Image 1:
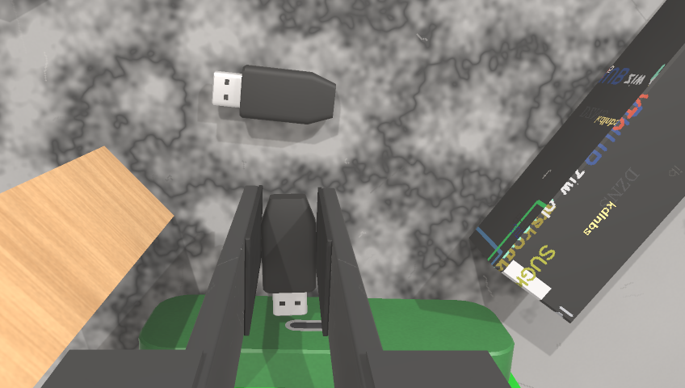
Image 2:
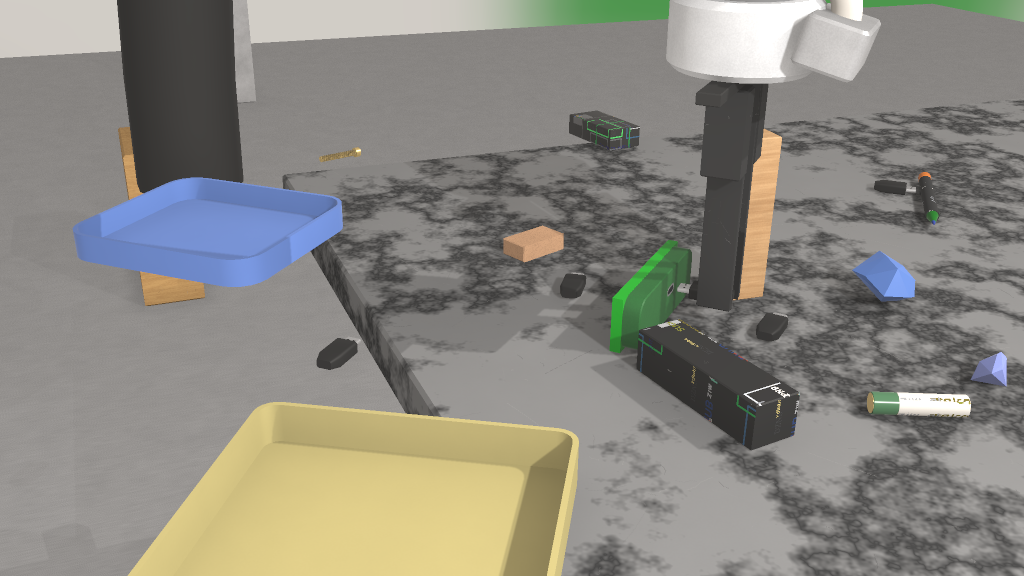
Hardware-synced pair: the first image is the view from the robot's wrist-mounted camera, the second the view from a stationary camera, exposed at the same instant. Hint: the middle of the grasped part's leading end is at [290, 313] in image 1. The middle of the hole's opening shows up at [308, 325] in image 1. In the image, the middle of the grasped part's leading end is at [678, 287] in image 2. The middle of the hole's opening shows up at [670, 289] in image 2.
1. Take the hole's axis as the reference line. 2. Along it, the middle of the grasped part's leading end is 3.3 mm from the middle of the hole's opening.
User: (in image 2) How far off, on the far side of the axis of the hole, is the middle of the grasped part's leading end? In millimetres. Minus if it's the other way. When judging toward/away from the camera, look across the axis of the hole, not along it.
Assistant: 4.0

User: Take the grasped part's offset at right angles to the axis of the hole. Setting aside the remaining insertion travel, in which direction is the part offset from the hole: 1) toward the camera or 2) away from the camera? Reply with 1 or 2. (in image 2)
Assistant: 2

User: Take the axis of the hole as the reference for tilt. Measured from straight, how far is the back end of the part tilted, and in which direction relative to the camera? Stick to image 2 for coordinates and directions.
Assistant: 2°, away from the camera

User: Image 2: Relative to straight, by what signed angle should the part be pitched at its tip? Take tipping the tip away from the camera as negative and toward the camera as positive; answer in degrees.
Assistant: -2°

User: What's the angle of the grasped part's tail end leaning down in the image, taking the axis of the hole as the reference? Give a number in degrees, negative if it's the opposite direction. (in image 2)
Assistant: -1

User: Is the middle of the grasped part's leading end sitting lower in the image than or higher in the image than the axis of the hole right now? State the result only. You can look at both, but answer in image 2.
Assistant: higher

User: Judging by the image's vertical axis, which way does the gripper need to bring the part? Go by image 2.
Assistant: Down
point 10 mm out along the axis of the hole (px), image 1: [309, 287]
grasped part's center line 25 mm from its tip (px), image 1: [288, 215]
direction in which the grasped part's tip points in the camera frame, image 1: [0.00, 0.97, 0.25]
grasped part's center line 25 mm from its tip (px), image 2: [724, 295]
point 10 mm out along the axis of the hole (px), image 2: [688, 293]
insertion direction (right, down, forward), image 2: [-0.90, -0.19, 0.40]
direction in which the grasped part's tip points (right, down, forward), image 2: [-0.92, -0.17, 0.36]
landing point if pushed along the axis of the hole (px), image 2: [673, 286]
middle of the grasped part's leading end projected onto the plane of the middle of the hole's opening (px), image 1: [289, 325]
